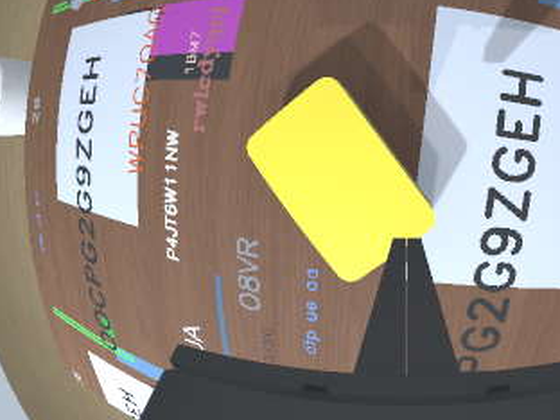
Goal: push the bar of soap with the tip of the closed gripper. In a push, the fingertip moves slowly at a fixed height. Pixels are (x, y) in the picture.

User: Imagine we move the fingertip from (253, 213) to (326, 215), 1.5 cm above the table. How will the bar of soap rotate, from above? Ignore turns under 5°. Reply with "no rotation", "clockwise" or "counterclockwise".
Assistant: counterclockwise
